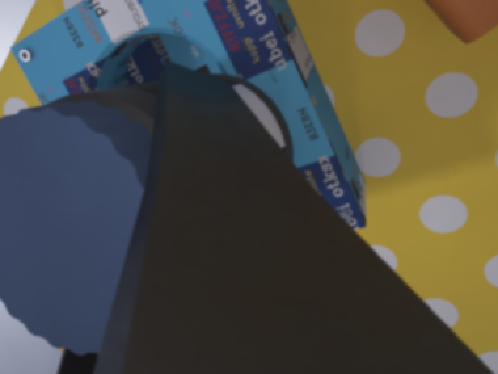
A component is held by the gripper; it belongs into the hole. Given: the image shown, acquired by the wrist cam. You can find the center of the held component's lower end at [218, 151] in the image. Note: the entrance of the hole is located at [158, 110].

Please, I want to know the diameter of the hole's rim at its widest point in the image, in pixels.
151
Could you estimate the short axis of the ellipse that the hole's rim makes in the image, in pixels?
134
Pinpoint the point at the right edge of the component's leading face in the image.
[288, 163]
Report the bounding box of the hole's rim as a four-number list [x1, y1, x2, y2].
[91, 33, 231, 179]
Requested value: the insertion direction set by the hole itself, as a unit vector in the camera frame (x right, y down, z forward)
[0.34, -0.37, 0.87]
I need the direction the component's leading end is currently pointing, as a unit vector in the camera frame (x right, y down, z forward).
[0.47, -0.22, 0.86]
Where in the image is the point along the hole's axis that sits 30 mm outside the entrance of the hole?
[121, 138]
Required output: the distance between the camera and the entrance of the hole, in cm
16.9 cm
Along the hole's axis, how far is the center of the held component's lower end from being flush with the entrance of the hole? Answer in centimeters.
0.49 cm
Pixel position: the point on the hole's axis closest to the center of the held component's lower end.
[153, 114]
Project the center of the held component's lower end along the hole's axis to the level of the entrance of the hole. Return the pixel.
[221, 146]
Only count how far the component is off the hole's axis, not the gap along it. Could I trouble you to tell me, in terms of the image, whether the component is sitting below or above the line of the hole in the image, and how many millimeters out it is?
Below, 10.3 mm
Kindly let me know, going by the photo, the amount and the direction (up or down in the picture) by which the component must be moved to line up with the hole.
Up, 10.3 mm
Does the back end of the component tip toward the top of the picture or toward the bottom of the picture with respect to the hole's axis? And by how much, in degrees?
8° up
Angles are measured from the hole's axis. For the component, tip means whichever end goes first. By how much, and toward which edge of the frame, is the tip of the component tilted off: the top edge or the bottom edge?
8° toward the bottom edge
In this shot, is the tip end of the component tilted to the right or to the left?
It's tilted to the right.
